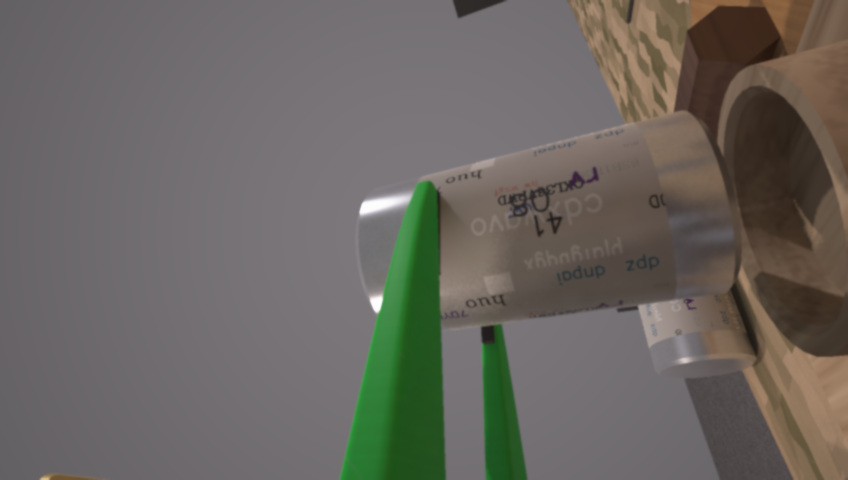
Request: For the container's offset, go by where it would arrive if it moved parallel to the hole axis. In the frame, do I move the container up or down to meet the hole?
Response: down
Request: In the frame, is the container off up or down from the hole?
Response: up
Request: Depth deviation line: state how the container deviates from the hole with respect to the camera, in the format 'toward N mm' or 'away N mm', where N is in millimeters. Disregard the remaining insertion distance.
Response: away 1.8 mm
